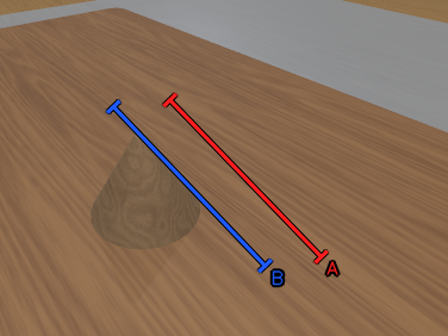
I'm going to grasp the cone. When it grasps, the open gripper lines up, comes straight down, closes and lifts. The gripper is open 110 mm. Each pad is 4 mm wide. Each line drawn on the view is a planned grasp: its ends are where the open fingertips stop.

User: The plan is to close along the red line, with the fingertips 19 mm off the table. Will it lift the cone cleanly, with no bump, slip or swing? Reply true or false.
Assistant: false
